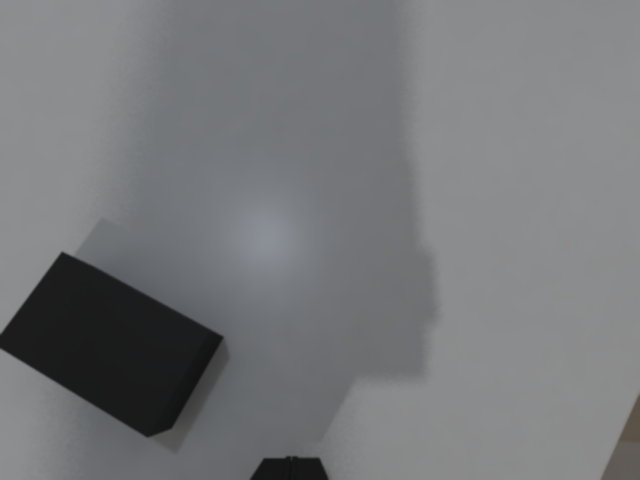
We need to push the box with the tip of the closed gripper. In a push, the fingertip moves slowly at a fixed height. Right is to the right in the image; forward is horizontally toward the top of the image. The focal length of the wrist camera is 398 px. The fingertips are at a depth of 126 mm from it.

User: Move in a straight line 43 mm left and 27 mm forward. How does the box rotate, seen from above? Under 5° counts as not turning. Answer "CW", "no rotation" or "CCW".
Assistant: no rotation

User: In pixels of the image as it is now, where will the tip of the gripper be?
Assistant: (166, 380)

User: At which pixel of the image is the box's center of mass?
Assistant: (116, 340)
